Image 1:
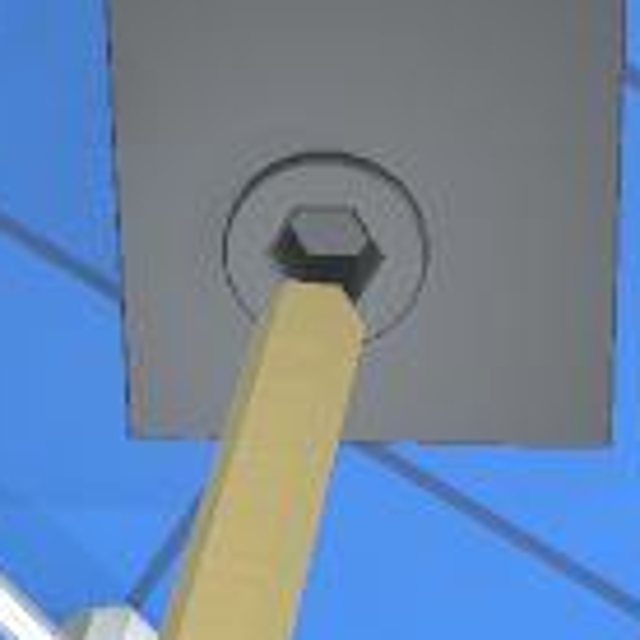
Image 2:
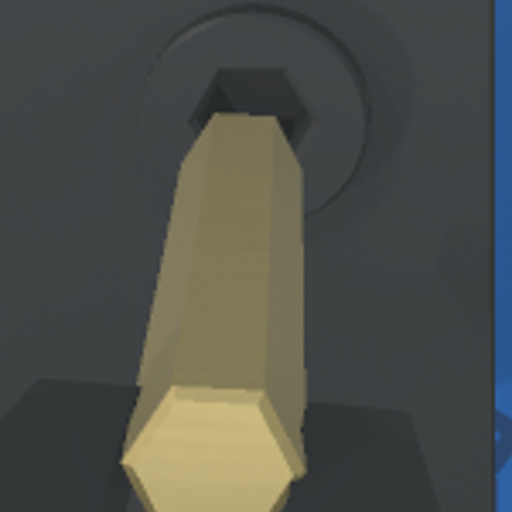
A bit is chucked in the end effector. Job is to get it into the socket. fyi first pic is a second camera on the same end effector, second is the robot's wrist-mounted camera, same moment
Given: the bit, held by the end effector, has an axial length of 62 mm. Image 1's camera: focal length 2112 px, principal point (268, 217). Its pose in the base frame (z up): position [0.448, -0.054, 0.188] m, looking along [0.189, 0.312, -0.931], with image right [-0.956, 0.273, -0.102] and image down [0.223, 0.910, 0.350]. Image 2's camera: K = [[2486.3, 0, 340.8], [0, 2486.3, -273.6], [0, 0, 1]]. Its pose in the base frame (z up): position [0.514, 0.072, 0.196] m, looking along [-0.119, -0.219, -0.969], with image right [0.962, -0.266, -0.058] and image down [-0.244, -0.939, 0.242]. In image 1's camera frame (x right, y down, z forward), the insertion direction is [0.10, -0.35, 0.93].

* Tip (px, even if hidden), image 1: (313, 318)
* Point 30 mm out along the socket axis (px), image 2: (210, 311)
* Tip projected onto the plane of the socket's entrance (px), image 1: (323, 269)
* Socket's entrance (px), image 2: (254, 123)
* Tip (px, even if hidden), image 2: (241, 164)
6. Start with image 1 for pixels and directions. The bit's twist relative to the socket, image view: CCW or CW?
CW
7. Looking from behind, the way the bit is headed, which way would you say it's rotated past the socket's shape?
Clockwise.
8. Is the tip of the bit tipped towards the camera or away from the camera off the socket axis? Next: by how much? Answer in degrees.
12° towards
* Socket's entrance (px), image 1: (324, 256)
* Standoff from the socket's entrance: 10.3 mm
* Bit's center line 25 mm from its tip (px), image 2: (233, 257)
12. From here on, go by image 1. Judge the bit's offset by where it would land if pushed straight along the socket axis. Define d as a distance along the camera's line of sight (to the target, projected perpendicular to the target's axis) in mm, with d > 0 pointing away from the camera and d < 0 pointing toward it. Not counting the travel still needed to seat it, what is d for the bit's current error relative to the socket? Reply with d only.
1.2
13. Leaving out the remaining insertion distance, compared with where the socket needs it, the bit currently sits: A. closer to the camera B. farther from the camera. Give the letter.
B
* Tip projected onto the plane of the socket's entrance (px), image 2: (255, 108)
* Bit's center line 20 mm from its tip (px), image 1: (269, 475)
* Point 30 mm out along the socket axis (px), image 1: (290, 412)
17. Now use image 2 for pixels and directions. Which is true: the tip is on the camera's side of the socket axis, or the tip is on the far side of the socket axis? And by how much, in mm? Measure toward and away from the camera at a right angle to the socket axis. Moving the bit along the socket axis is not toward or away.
1.2 mm to the camera's side
